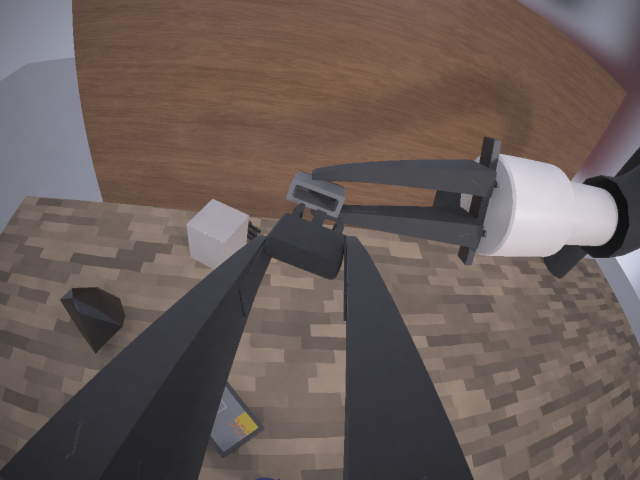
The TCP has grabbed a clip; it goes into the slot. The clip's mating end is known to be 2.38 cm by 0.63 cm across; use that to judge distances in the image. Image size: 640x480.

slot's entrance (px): (315, 198)
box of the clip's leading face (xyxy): [296, 202, 344, 230]
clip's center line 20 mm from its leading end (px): (312, 232)
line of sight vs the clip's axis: 22 degrees
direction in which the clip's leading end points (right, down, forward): [0.16, -0.41, 0.90]
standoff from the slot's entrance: 24 mm
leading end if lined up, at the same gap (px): (311, 213)
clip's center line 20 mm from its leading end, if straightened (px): (316, 233)

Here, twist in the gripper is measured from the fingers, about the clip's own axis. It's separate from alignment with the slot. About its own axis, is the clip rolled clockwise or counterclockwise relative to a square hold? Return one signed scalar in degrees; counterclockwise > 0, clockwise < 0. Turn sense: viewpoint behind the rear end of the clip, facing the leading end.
-20

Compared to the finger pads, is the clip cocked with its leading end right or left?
right

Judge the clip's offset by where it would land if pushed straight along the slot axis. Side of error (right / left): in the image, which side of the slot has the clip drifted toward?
Right

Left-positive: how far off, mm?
-4 mm

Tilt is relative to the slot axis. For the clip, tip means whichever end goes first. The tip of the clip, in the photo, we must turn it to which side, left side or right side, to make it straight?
left
